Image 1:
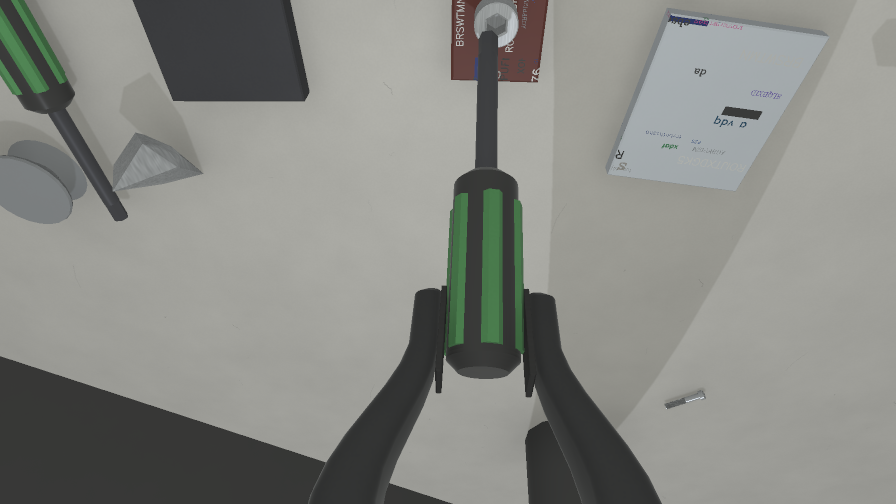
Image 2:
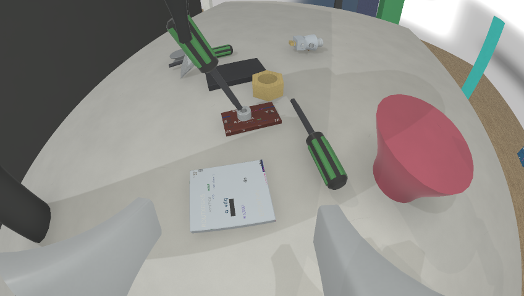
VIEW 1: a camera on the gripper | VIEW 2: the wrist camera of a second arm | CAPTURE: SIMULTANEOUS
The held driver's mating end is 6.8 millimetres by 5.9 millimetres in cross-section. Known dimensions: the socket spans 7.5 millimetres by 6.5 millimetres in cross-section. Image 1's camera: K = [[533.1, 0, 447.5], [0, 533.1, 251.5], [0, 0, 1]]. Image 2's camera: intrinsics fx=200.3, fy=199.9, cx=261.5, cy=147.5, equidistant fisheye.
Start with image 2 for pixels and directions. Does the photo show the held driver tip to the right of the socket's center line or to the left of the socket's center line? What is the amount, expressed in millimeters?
left, 3.6 mm
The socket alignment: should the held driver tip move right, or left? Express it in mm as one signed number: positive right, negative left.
3.6
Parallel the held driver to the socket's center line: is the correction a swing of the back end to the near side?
no
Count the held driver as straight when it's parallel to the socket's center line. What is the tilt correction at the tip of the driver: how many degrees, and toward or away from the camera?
3° toward the camera
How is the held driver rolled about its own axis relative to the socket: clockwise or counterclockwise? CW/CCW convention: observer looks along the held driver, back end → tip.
clockwise
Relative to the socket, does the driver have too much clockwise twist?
Yes.
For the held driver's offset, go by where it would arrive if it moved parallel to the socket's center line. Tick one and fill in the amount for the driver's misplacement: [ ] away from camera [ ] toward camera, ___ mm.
Away from camera, 2.1 mm
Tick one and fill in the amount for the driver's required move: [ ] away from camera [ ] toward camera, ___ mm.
Toward camera, 2.1 mm
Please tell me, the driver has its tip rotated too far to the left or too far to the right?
Too far to the right.
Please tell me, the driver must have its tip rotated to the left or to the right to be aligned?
To the left.
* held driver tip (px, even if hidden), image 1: (488, 36)
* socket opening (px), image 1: (496, 26)
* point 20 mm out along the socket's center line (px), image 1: (497, 49)
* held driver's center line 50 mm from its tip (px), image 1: (486, 154)
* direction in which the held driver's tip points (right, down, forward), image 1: [0.04, -0.90, 0.44]
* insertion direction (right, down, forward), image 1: [0.05, -0.68, 0.73]
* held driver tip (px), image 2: (240, 108)
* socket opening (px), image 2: (243, 110)
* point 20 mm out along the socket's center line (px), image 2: (241, 95)
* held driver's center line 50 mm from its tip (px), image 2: (216, 75)
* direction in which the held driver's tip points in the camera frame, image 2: [0.37, 0.49, 0.79]
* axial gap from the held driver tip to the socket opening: 1.1 mm
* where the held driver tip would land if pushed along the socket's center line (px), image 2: (240, 109)
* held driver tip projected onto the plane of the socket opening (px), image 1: (488, 35)
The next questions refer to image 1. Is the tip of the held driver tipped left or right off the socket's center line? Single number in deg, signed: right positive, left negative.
2
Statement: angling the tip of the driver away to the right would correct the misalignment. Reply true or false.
false
